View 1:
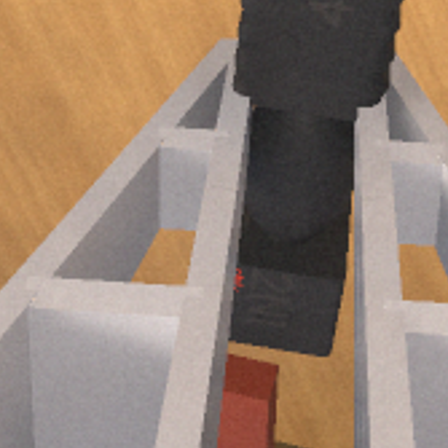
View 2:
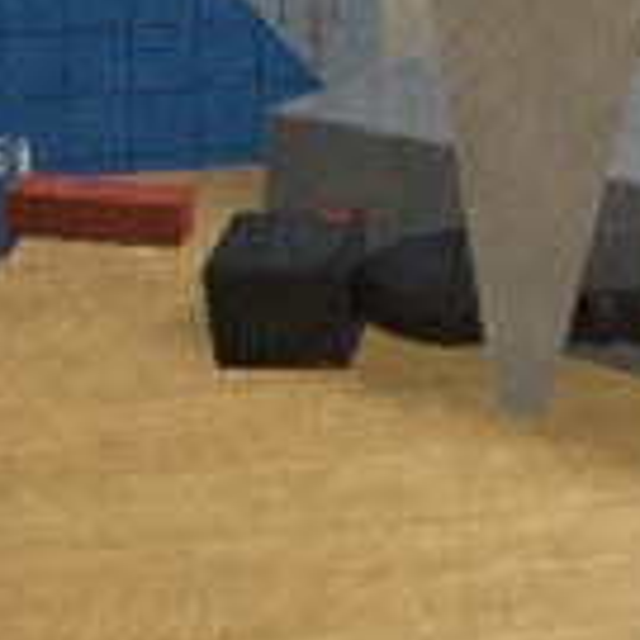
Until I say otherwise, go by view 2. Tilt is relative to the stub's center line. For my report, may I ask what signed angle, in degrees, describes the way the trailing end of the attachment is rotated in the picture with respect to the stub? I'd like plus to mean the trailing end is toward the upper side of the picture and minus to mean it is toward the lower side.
+5°
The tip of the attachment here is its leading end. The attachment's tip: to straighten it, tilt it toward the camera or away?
Toward, by 7°.
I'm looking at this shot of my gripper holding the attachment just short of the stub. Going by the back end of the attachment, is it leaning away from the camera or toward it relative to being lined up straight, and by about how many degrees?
Toward the camera, 7°
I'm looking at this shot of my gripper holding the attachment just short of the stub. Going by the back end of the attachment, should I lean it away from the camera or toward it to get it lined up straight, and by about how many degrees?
Away from the camera, 7°
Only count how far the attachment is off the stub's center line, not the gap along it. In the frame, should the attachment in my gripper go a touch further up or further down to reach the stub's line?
up
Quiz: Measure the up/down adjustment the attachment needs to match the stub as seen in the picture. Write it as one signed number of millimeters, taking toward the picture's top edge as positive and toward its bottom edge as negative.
+7.4 mm
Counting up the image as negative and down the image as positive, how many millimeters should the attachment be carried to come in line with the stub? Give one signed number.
-7.4 mm
